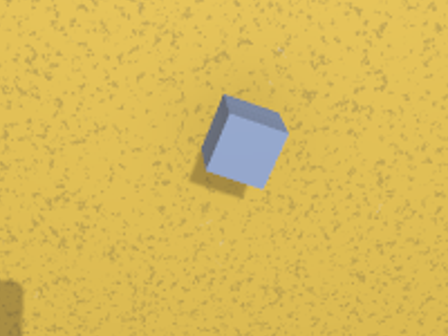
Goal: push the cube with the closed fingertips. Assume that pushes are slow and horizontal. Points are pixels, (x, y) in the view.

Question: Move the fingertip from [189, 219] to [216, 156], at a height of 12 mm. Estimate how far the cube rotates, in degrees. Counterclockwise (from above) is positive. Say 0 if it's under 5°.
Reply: -30
